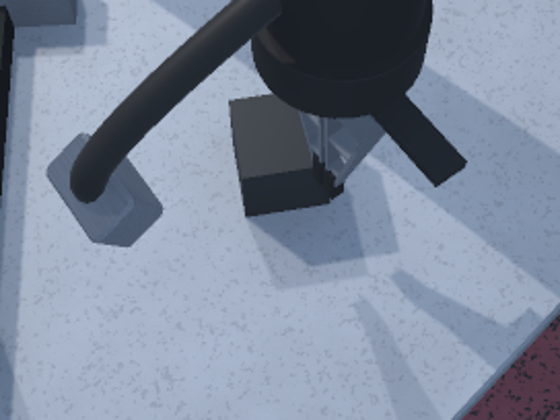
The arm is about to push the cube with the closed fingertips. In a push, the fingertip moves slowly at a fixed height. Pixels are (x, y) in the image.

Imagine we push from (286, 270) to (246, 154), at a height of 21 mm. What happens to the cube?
It slides, and turns clockwise by about 50° (seen from above).

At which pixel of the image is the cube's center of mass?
(280, 153)

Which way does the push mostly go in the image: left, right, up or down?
up
